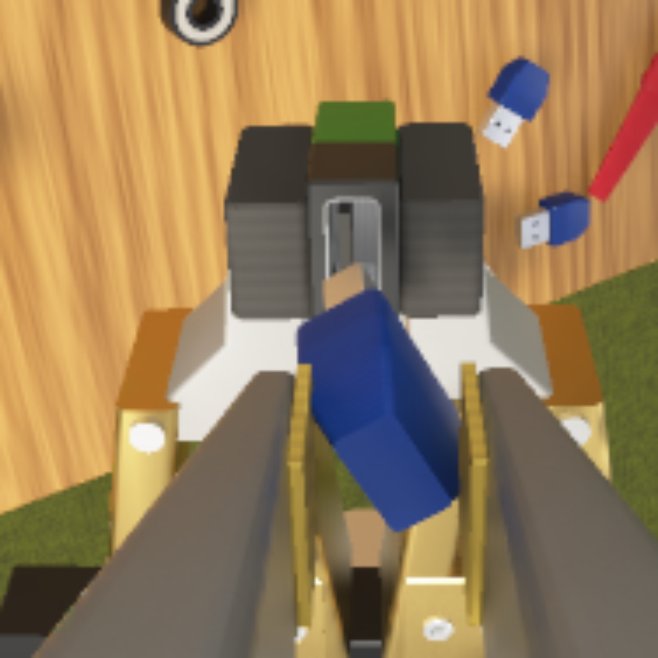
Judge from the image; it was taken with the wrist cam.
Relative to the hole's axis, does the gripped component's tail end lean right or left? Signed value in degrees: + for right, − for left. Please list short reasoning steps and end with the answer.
Tip at (370, 315)
20 mm back along its center line: (384, 415)
If it were straight, that would be at (369, 415)
The difference has a component of 15.8 px right
At about 11.2 px/mm, that's 15.8 / 11.2 = 1.4 mm
Its tail end leans asin(1.4 / 20) = 4° that way, so its tip points left
=> 4

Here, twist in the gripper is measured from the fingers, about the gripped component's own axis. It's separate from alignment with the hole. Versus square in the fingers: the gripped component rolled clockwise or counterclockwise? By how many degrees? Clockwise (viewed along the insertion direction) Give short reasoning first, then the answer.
Across its tip, its midline runs from (351, 325) to (389, 305)
Square in the fingers, that would run from (348, 316) to (391, 314)
So it's rolled about 29° counterclockwise
=> Counterclockwise, 29 degrees

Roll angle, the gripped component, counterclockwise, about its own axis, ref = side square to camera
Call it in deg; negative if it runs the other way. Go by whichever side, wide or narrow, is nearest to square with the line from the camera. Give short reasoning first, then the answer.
Across its tip, its midline runs from (351, 325) to (389, 305)
Square to the camera, that would run from (348, 318) to (391, 312)
So it's rolled about 22° counterclockwise
=> 22

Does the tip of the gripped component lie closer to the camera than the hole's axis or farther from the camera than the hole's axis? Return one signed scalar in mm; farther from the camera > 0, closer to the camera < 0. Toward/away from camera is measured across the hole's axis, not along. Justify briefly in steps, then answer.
Tip at (370, 315), hole at (353, 256)
Gap along the axis ≈ 9.8 mm
Pushed straight in, it lands at (370, 275)
Its miss has a component of 18.9 px farther from the camera
Scale that way ≈ 8.36 px/mm
Offset = 18.9 / 8.36 = 2.3 mm
=> 2.3

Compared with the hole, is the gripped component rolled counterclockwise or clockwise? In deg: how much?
Counterclockwise, 29 degrees
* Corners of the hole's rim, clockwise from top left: (327, 202), (376, 201), (378, 308), (330, 309)
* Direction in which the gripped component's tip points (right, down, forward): [-0.08, -0.42, 0.90]
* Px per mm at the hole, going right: 9.2
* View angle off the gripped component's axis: 27 degrees
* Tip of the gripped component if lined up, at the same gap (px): (351, 295)
